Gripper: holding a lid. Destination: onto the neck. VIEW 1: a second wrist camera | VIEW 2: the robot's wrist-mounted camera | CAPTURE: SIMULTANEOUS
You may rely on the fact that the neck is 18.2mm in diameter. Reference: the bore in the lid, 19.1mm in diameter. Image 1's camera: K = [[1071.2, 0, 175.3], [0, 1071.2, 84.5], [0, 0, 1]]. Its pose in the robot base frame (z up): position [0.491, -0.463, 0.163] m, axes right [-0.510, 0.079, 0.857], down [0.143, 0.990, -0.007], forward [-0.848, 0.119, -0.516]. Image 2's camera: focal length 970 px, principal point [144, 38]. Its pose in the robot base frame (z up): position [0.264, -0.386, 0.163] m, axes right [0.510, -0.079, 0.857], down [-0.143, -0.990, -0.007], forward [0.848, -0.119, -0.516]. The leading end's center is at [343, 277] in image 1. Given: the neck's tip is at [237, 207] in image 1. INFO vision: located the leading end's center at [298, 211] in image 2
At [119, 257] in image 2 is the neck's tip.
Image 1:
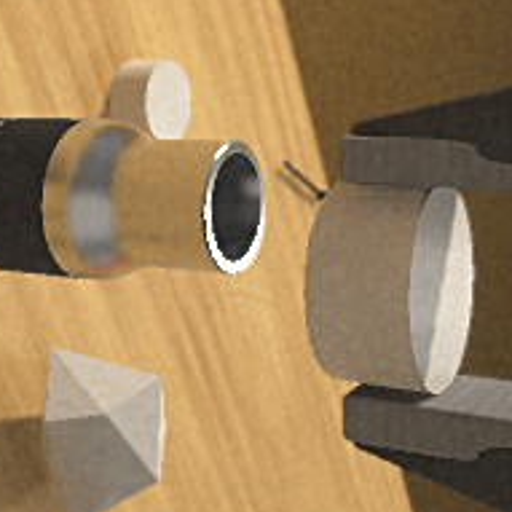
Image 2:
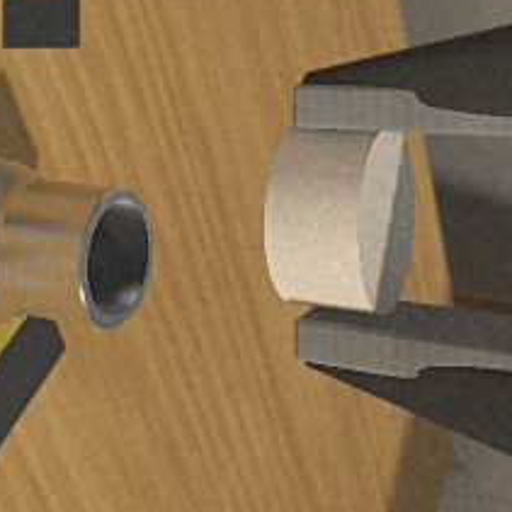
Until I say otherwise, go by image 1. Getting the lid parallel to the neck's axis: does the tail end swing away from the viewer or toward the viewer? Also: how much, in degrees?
0 degrees
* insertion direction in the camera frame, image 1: [-0.86, 0.01, 0.52]
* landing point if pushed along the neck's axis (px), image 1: [194, 263]
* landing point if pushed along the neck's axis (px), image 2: [164, 198]
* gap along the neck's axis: 20.1 mm
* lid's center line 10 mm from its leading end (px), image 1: [427, 284]
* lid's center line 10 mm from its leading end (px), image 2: [374, 217]
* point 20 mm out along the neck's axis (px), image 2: [260, 276]

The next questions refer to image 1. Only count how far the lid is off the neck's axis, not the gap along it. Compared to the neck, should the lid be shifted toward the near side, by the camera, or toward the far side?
Toward the far side, 10.6 mm.

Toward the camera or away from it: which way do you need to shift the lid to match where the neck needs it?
Away
